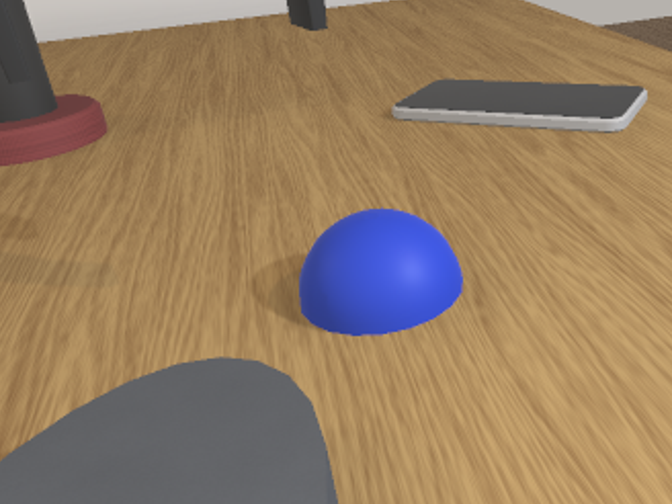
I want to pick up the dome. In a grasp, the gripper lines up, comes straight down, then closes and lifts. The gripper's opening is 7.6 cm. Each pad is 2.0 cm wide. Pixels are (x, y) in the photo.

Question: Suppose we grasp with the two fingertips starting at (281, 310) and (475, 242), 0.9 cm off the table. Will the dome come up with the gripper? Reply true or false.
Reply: true
